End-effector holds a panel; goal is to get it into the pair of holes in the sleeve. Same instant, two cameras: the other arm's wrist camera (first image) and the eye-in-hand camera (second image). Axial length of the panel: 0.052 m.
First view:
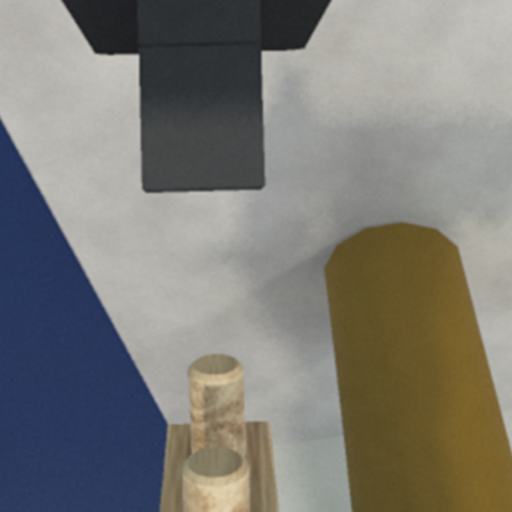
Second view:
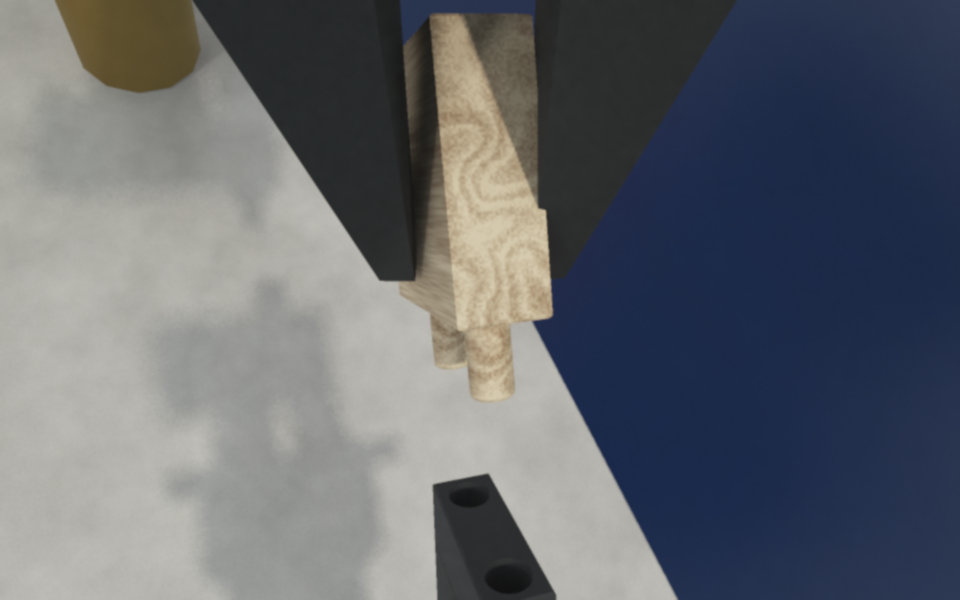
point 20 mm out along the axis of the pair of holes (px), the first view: x=208, y=368
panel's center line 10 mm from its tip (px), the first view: x=218, y=490
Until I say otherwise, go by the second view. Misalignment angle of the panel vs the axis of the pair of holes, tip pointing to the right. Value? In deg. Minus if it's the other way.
4.0
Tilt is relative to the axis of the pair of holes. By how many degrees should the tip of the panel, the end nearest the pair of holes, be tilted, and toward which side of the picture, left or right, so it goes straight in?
4.0° to the left
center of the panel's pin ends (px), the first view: x=215, y=408
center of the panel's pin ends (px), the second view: x=471, y=379
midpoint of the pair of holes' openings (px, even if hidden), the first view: x=203, y=178
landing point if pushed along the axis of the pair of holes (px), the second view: x=473, y=511
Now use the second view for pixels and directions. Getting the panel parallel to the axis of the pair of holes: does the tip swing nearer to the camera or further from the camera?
further
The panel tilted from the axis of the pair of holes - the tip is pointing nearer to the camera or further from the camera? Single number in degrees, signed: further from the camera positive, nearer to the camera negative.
-11.0
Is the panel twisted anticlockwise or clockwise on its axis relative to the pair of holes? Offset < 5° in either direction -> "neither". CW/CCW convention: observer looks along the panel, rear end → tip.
neither
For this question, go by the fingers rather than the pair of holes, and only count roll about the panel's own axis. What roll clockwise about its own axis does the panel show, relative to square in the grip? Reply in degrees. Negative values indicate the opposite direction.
-17.4
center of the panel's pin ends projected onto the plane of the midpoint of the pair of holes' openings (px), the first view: x=209, y=175
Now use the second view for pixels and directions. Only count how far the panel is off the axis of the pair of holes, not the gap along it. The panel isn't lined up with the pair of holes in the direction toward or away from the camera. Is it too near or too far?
Too far
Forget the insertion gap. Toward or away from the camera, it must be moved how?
Toward the camera
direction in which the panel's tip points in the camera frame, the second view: [0.08, 0.99, 0.15]
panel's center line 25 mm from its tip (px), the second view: x=458, y=226
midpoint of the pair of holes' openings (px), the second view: x=487, y=531
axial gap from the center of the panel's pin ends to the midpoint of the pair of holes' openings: 25.9 mm
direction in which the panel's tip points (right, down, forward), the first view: [-0.03, -0.99, -0.16]
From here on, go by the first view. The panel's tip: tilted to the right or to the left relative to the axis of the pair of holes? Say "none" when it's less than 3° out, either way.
none
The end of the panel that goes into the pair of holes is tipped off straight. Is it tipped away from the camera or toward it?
toward
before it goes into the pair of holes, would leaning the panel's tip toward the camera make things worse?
yes
